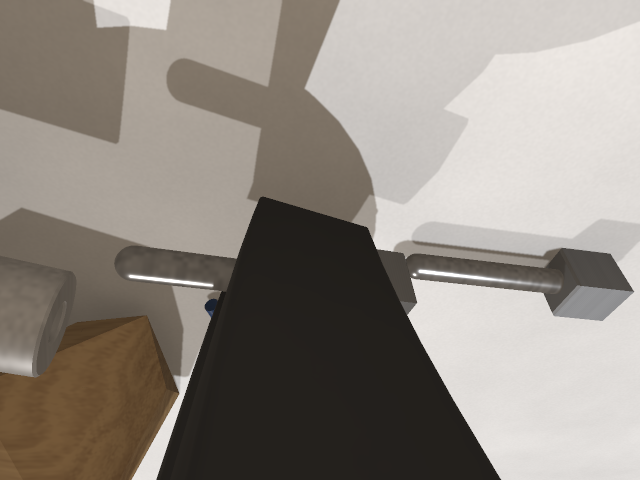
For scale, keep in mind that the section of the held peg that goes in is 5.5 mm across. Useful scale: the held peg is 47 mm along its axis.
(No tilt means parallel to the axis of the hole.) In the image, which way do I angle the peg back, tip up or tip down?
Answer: Tip up

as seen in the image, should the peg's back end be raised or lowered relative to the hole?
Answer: it should be lowered.

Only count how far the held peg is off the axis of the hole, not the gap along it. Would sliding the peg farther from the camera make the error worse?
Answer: No

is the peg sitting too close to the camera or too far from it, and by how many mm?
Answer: too close to the camera, 5.0 mm

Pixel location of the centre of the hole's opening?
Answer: (57, 323)

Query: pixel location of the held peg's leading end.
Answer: (115, 261)

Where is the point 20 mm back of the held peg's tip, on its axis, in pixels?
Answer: (247, 276)

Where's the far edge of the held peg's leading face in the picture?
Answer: (116, 261)

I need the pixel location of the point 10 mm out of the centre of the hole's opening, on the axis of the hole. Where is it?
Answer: (126, 336)

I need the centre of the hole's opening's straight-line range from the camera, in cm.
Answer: 8.0 cm

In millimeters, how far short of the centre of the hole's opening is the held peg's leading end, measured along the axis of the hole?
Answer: 5.7 mm

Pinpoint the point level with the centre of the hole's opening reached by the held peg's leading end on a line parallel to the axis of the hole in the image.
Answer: (74, 251)

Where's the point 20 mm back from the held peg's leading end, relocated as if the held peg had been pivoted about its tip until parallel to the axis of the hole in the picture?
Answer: (244, 291)

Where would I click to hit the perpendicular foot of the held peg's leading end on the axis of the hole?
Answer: (97, 330)
